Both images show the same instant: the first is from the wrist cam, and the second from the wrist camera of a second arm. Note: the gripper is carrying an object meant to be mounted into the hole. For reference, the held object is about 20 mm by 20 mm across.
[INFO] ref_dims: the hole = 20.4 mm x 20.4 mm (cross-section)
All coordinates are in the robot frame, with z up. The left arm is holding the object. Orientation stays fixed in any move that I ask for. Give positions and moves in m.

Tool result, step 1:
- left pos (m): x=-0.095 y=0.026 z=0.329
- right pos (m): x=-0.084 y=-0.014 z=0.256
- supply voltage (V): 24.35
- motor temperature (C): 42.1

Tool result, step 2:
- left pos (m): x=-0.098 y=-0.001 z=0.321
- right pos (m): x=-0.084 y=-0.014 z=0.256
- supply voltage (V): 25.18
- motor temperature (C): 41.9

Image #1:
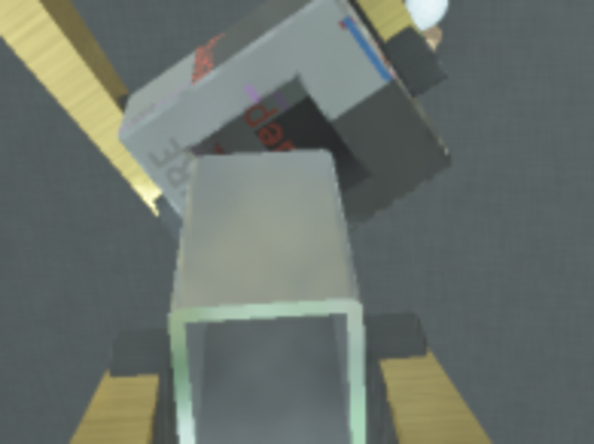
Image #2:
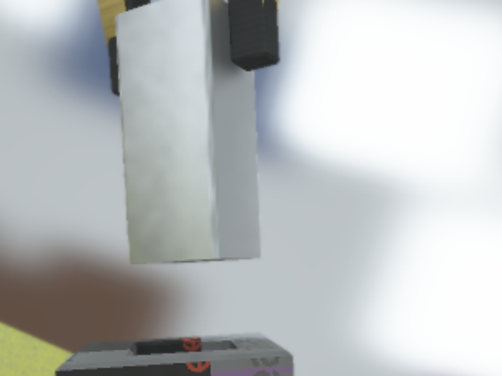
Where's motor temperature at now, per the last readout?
41.9 C
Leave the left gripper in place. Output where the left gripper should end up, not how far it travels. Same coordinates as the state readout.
x=-0.098 y=-0.001 z=0.321
